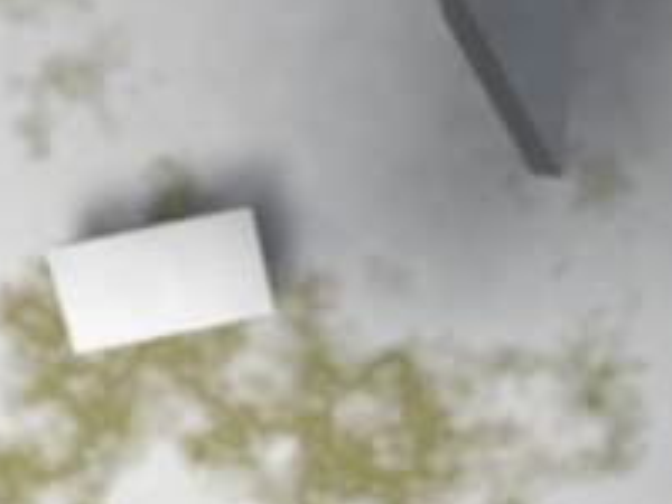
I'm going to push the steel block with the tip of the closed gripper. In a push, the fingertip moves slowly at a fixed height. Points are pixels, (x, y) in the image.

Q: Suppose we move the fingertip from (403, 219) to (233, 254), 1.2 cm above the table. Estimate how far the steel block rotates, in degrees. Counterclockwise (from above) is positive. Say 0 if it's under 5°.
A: 0
